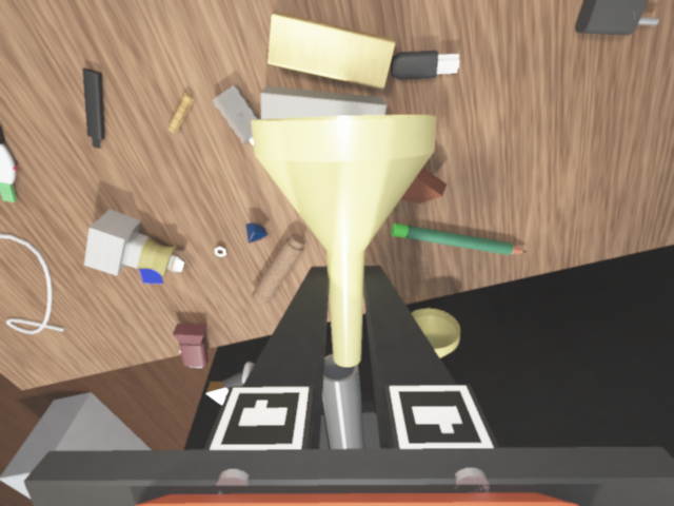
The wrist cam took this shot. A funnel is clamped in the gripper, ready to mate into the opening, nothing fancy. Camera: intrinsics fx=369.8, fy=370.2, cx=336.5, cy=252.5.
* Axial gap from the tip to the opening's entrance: 11.5 mm
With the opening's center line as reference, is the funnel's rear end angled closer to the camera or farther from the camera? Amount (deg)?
4.9° farther
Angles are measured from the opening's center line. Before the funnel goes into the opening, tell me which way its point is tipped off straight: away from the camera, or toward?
Toward
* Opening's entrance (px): [338, 366]
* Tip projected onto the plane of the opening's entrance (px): [349, 378]
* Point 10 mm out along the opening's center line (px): [335, 349]
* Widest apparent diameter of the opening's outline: 34 px
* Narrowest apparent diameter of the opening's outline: 25 px
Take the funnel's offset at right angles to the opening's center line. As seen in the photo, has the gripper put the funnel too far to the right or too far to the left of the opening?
It has put it too far to the right.
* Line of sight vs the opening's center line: 46.8°
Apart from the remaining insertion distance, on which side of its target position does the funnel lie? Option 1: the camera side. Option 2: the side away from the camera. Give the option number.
1
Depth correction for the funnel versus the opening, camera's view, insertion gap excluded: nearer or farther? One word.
farther
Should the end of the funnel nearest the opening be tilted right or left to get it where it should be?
right
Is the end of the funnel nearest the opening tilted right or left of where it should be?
left
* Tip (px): [347, 358]
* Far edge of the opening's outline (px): [336, 355]
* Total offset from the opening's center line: 9.0 mm
